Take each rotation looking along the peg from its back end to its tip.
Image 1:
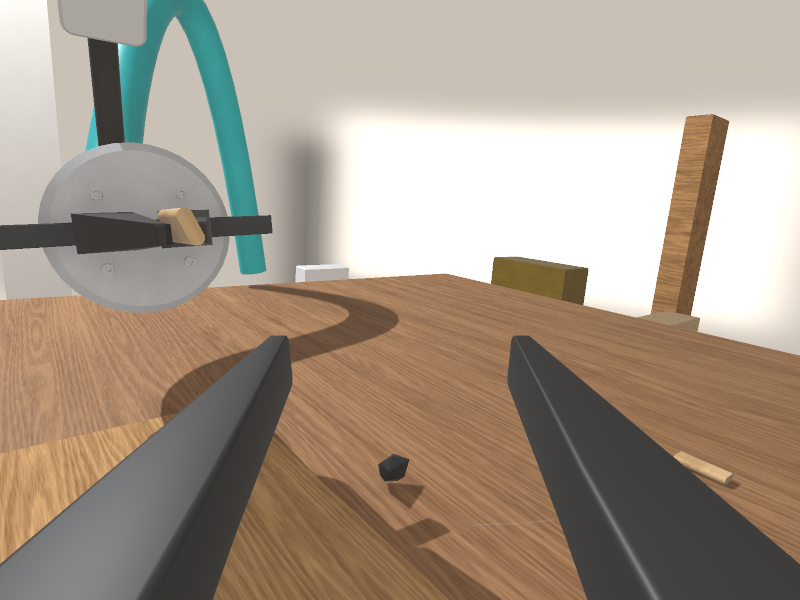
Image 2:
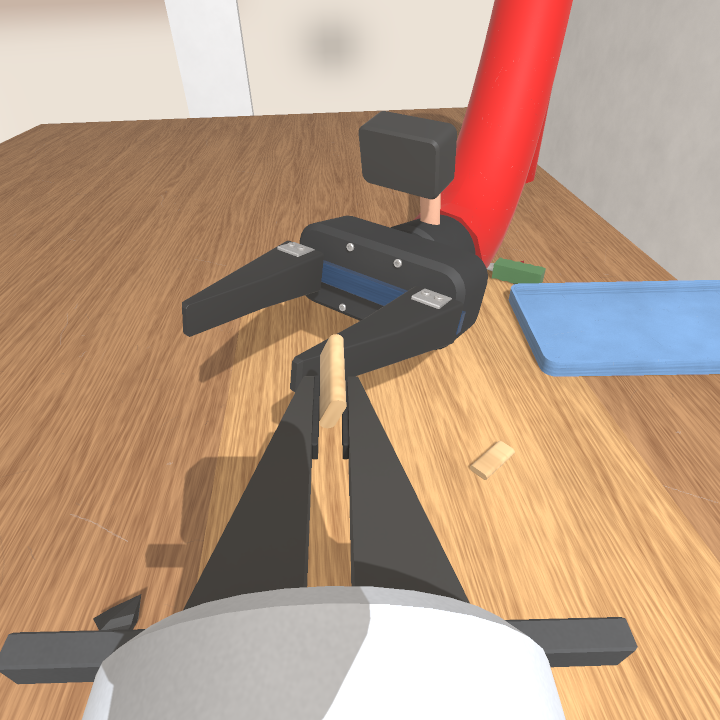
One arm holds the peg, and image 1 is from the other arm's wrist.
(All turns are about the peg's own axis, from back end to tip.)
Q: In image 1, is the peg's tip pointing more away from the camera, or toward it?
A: Toward

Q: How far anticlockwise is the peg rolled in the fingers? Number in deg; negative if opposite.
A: -22
